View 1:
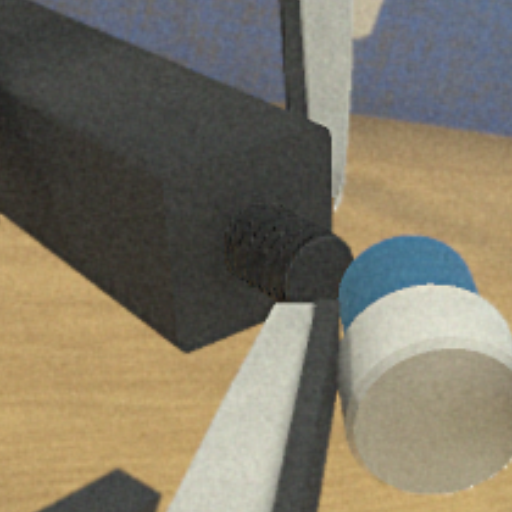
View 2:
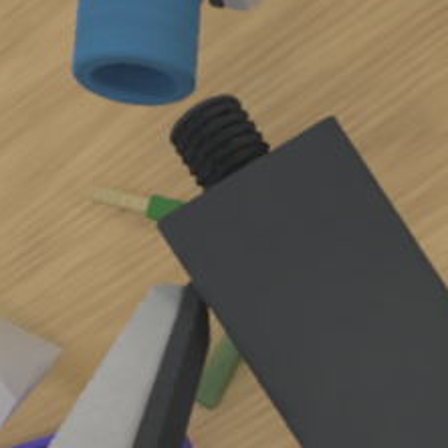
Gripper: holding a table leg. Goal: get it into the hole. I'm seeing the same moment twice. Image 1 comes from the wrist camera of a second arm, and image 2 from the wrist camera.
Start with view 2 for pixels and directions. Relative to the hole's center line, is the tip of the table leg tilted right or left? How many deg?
34 degrees left

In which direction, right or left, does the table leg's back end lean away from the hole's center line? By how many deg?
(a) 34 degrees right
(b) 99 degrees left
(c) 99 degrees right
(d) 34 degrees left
a
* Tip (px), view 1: [322, 278]
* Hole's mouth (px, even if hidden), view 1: [406, 294]
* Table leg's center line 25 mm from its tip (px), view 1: [191, 202]
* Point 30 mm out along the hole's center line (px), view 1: [373, 180]
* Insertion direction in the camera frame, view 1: [0.18, 0.54, -0.82]
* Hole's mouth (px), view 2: [134, 82]
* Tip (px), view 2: [203, 119]
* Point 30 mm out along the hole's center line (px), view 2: [115, 327]
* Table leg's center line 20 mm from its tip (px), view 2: [292, 254]
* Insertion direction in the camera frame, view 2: [0.03, -0.98, 0.19]
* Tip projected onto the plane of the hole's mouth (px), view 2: [205, 84]
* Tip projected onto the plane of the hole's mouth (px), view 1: [325, 298]

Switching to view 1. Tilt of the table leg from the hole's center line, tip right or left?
Right
